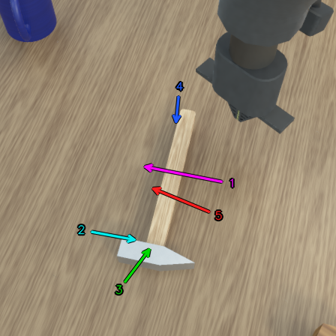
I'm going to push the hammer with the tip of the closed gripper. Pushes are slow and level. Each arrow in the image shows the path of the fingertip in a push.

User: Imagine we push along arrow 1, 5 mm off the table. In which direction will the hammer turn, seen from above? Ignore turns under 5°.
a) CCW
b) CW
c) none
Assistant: a
